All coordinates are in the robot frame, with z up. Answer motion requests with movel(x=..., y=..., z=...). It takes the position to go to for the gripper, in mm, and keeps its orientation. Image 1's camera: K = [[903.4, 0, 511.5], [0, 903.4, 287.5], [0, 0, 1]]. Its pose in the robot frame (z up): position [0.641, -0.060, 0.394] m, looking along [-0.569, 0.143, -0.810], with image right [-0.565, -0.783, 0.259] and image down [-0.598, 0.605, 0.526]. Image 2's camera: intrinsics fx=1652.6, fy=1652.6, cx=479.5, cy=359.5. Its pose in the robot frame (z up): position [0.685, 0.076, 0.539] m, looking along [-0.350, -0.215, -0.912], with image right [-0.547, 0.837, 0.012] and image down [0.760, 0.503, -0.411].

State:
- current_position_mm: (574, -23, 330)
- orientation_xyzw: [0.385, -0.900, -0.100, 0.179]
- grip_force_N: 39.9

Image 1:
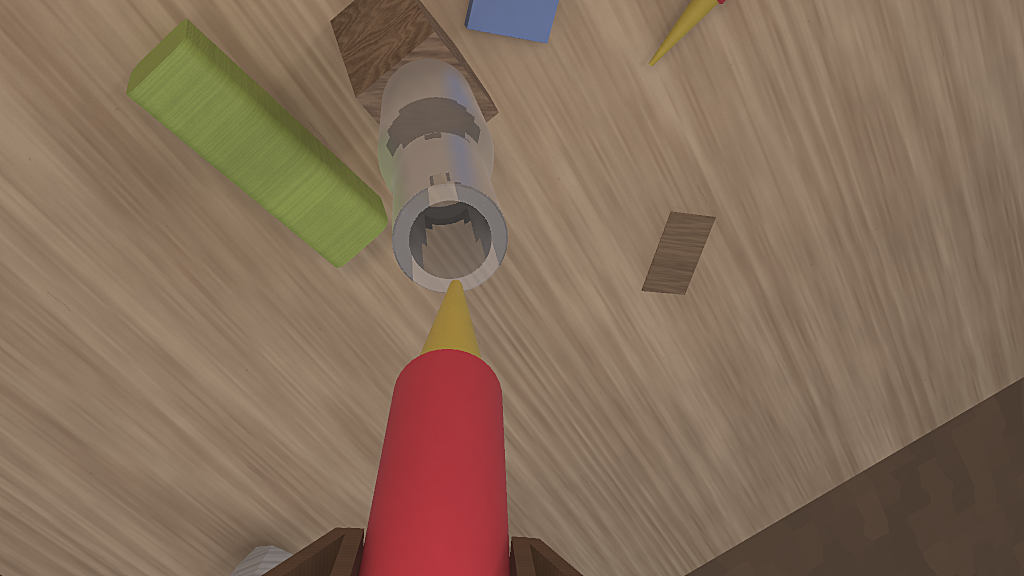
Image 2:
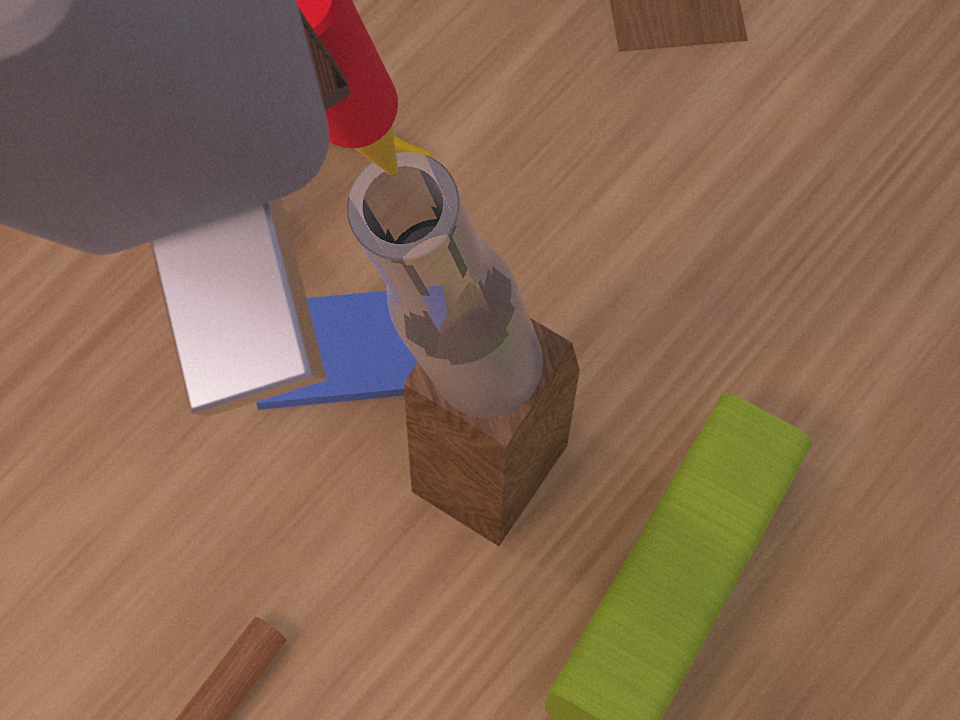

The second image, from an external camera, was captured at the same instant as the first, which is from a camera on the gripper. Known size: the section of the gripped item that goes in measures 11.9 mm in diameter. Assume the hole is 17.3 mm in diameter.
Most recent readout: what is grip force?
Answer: 39.9 N
